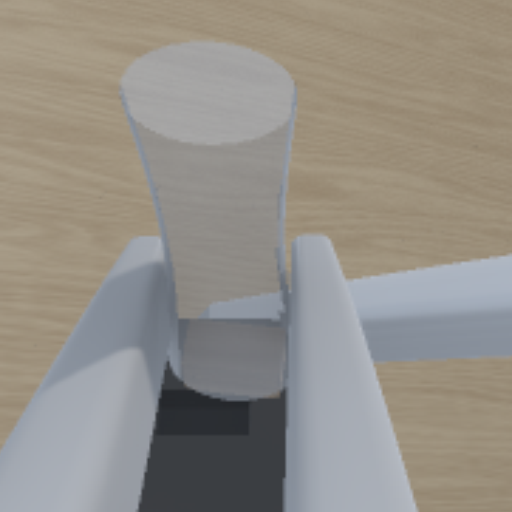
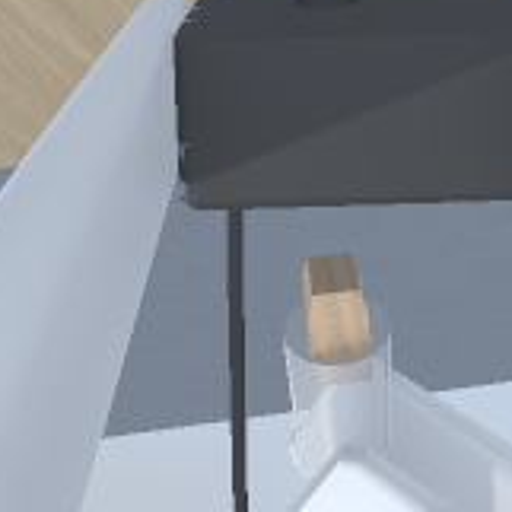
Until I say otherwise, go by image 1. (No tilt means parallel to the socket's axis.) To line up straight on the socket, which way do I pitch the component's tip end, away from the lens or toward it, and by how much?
Toward the lens, 2°
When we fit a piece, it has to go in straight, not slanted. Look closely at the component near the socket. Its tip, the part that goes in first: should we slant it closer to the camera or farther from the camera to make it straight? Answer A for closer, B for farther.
A
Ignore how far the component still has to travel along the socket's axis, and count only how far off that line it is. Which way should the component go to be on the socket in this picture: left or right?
left
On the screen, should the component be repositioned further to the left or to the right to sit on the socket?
It should be repositioned further to the left.
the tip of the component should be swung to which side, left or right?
left
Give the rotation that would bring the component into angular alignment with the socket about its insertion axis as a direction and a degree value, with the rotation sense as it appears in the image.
anticlockwise 7 deg
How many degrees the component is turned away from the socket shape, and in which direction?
7° clockwise
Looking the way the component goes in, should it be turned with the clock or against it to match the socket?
Against it
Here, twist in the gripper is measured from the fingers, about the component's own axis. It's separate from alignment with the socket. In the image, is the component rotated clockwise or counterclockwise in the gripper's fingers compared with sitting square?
clockwise
